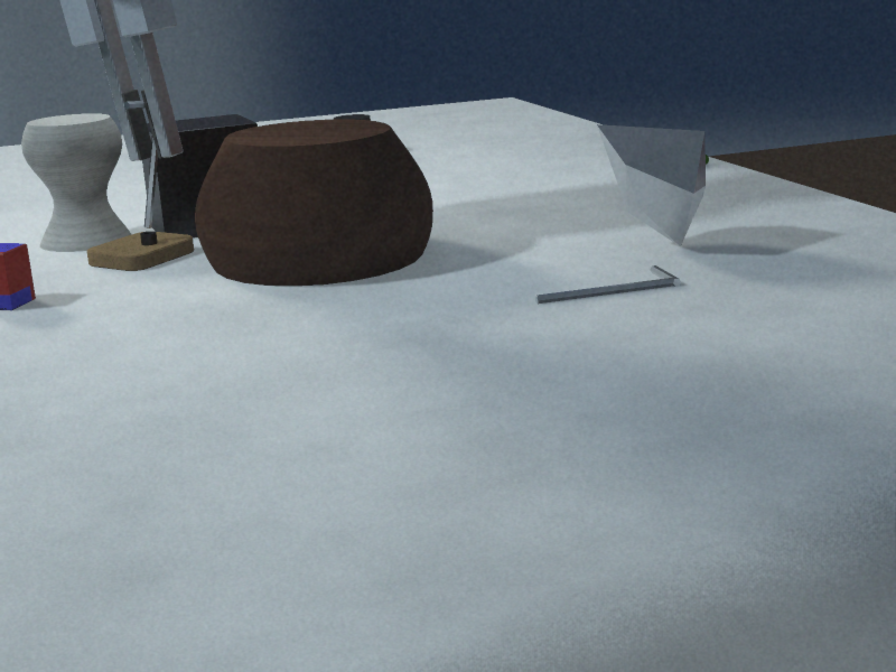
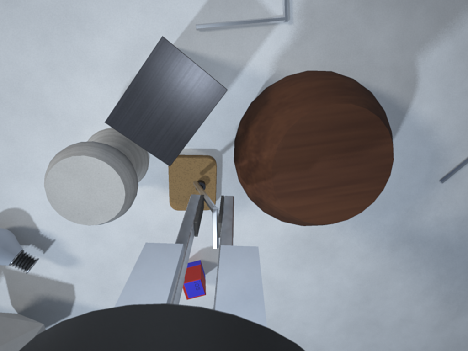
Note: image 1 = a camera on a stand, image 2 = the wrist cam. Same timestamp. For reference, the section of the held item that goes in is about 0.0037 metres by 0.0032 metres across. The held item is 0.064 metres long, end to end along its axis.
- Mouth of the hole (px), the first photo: (148, 232)
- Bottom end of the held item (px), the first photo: (147, 227)
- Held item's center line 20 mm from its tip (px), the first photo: (151, 188)
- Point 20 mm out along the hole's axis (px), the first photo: (143, 193)
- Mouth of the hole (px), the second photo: (200, 187)
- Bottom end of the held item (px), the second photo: (195, 182)
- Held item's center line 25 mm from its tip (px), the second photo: (201, 192)
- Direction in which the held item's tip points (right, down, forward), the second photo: [-0.31, -0.23, 0.92]
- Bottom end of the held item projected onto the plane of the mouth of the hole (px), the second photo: (195, 182)
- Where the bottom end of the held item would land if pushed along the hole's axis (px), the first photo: (148, 230)
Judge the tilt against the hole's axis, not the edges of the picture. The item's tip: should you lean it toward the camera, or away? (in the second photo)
toward
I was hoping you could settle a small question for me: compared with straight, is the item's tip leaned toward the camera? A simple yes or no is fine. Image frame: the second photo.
No
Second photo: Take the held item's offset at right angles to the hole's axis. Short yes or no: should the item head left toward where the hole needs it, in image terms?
No
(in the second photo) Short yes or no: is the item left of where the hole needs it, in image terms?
Yes
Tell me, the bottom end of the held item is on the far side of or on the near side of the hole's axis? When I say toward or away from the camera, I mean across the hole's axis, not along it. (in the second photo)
Near side
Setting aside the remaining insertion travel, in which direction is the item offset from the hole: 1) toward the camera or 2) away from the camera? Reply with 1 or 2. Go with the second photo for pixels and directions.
1
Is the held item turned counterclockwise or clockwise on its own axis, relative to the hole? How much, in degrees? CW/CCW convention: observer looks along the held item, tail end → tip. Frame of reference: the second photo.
Unclear from this view: somewhere between 32.0° clockwise and 15.0° counterclockwise. I'd look again from closer, or from another side.
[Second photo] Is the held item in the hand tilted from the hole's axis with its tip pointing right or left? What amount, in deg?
Left, 10.9°
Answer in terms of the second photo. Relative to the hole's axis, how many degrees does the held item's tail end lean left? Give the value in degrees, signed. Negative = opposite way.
-10.9
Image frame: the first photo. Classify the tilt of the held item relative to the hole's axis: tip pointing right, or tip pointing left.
Left
